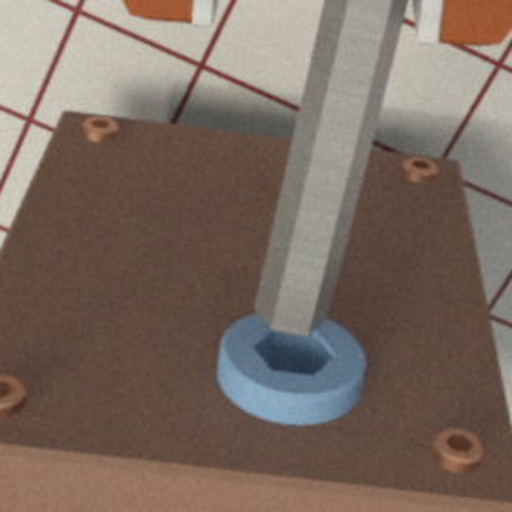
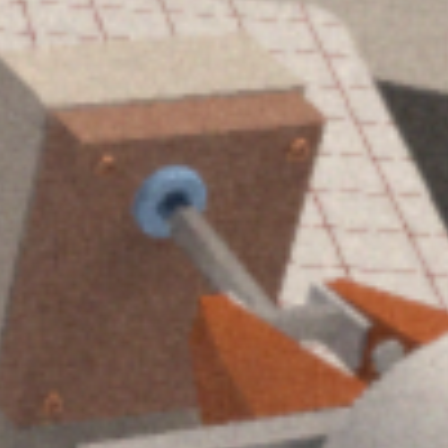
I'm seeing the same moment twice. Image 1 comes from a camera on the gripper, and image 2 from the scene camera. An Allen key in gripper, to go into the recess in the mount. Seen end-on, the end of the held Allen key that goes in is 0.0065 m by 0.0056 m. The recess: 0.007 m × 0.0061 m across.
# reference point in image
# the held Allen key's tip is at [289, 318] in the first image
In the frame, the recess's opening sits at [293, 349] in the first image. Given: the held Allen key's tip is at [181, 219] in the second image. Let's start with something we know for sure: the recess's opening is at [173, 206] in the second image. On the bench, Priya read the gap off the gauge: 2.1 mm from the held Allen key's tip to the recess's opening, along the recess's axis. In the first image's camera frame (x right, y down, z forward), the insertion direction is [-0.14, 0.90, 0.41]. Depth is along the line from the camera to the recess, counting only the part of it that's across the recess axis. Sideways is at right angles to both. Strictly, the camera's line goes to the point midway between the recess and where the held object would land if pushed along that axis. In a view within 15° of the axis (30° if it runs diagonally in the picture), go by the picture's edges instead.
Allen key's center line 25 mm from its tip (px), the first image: [351, 60]
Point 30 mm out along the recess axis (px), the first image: [343, 35]
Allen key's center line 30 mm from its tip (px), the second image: [252, 310]
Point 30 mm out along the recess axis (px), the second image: [257, 292]
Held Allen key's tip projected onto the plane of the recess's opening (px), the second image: [175, 213]
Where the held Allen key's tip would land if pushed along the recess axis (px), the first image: [286, 338]

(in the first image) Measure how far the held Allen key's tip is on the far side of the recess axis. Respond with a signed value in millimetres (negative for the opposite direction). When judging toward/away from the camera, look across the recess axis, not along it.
1

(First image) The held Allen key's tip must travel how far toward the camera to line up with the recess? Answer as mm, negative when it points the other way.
1

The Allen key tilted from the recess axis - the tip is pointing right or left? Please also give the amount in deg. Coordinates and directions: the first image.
Left, 4°

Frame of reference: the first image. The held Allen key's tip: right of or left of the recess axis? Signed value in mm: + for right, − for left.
-1

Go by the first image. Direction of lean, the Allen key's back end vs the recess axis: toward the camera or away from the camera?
Away

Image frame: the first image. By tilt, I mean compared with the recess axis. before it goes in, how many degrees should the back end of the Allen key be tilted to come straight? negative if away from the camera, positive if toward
+2°
